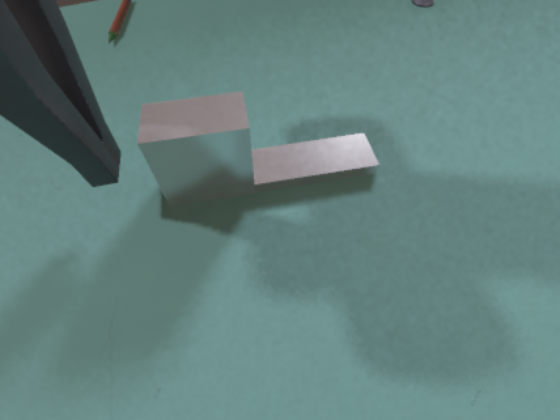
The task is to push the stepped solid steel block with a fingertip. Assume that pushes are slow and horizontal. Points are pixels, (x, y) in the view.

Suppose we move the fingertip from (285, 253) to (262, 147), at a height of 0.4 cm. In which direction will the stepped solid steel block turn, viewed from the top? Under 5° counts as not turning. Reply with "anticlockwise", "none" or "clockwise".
anticlockwise
